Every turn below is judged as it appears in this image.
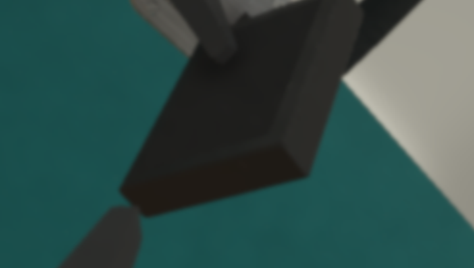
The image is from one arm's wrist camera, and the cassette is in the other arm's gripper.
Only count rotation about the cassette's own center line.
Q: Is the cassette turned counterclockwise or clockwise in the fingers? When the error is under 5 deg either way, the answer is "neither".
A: Clockwise
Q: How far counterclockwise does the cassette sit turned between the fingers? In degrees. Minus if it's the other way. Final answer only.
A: -13
